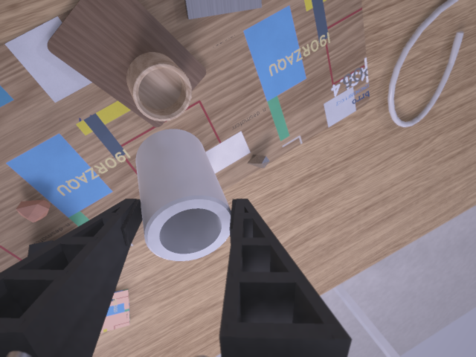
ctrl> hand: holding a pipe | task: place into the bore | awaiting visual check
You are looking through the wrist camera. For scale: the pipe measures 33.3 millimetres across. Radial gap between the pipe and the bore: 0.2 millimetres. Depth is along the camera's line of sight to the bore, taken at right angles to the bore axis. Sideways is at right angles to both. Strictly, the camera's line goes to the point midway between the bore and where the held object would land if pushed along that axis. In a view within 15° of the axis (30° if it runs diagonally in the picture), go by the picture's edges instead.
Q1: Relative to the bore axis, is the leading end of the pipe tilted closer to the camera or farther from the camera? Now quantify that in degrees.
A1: Closer, 1 deg
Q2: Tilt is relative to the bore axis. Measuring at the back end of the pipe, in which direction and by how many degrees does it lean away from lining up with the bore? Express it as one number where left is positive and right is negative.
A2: +6°
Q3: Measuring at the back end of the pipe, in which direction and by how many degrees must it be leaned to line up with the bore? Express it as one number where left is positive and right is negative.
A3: -6°
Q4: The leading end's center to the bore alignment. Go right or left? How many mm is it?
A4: Right, 15.1 mm
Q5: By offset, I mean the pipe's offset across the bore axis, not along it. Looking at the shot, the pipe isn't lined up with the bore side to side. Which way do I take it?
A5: Right
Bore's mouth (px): x=163, y=93
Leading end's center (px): x=171, y=159
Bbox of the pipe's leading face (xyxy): [135, 128, 204, 186]
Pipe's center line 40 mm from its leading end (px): x=186, y=214
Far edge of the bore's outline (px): x=174, y=113
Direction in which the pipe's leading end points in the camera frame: [-0.30, -0.58, 0.75]
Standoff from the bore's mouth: 85.2 mm
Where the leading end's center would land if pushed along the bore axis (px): x=142, y=100
